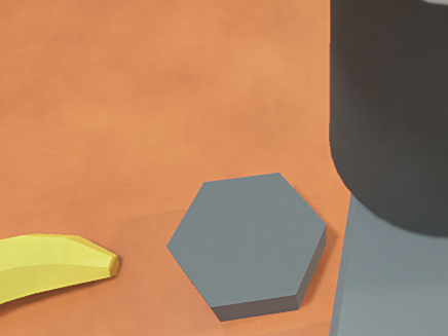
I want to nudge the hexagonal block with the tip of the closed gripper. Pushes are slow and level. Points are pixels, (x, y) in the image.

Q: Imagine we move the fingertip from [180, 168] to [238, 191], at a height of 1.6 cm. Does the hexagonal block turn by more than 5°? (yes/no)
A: yes
